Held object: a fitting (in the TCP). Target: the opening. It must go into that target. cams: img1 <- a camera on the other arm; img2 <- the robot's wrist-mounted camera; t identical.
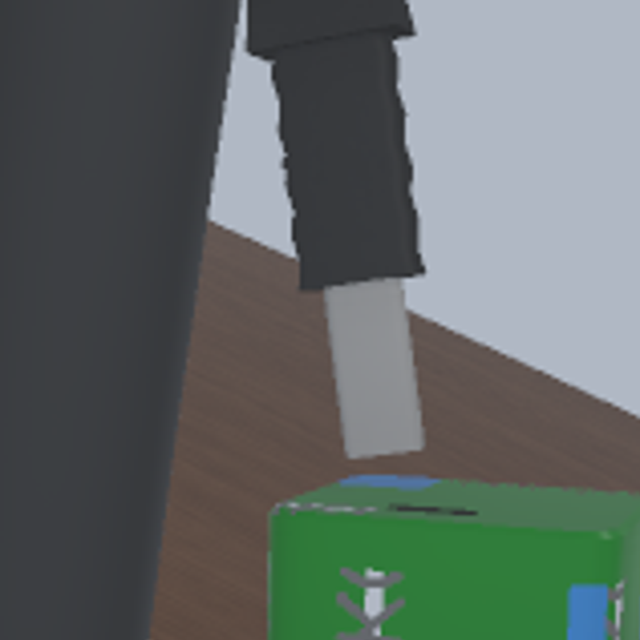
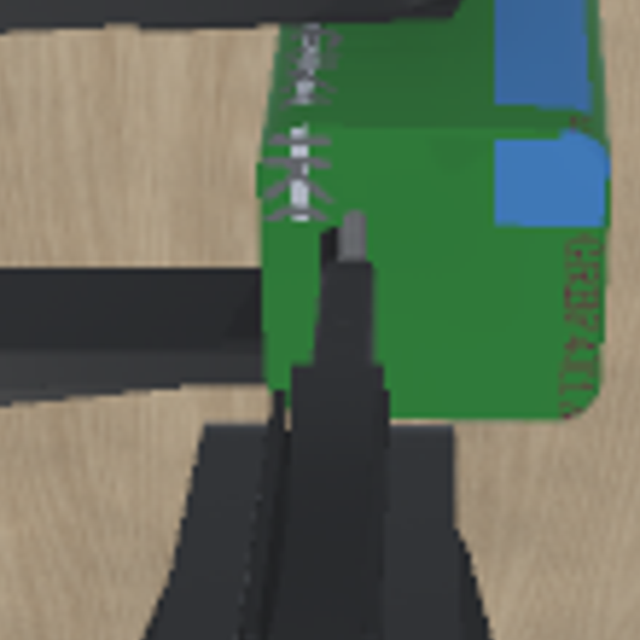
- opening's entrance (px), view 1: [432, 510]
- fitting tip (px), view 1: [385, 454]
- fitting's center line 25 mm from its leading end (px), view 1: [336, 78]
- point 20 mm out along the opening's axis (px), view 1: [445, 198]
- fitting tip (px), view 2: [355, 248]
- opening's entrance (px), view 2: [337, 265]
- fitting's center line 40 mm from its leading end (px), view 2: [328, 573]
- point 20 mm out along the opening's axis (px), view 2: [318, 458]
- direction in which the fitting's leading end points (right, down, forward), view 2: [-0.01, -0.38, 0.92]
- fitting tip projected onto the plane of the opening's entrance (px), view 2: [357, 219]
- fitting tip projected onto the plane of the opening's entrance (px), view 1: [383, 503]
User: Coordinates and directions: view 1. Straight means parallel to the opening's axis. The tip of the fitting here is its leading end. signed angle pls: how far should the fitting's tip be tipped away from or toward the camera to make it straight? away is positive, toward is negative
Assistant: +4°
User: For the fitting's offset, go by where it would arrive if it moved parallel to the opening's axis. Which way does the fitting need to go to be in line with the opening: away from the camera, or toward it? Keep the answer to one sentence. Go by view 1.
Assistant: It needs to go toward the camera.
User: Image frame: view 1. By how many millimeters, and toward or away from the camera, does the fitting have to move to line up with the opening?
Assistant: 2.2 mm toward the camera.
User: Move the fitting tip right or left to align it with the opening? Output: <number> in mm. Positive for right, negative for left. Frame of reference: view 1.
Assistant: 3.1
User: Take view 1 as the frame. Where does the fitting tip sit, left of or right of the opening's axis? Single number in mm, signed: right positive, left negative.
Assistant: -3.1
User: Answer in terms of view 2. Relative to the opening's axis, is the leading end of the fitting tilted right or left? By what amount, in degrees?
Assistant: 0 degrees
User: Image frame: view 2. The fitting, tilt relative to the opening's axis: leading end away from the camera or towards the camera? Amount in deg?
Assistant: away, 11 degrees
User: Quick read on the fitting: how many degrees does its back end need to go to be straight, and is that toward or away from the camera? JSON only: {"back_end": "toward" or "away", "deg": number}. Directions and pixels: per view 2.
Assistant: {"back_end": "away", "deg": 11}
